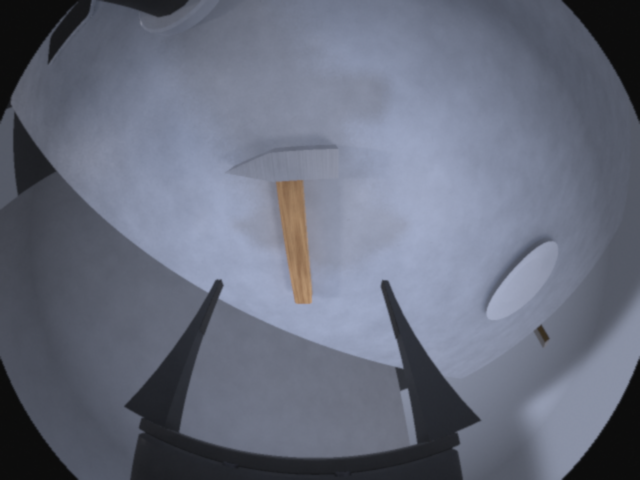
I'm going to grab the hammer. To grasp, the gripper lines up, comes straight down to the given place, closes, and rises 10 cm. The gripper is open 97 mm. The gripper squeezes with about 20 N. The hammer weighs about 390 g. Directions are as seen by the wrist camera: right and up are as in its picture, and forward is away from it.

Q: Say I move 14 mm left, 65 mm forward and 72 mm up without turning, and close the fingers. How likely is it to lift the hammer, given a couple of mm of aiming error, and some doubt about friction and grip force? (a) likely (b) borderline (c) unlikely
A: a

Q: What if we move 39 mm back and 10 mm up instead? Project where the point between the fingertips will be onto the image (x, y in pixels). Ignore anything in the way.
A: (290, 280)

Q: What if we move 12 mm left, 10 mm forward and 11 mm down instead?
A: (283, 297)

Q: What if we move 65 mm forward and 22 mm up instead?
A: (306, 244)

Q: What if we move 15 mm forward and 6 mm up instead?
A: (302, 270)
